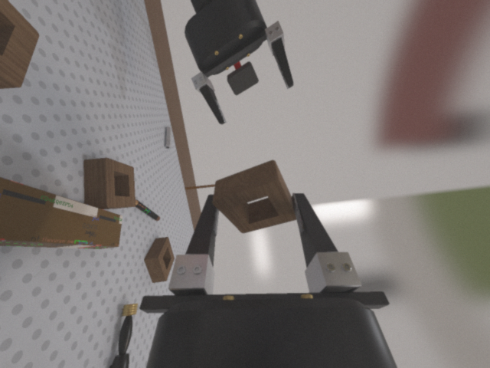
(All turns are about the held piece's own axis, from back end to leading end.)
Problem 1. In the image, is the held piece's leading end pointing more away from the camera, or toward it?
Away
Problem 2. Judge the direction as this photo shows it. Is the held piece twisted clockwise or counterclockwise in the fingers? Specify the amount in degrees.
Counterclockwise, 25°
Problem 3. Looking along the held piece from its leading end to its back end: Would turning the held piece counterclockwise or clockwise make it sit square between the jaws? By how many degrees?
Counterclockwise, 25°
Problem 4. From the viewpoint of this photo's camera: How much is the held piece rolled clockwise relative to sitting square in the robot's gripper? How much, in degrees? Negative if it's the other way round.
-25
